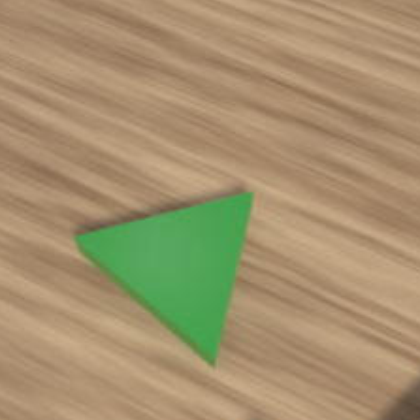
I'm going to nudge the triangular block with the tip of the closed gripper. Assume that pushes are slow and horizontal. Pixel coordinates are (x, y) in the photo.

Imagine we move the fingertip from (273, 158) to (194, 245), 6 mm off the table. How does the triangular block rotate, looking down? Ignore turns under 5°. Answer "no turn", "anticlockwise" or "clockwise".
clockwise
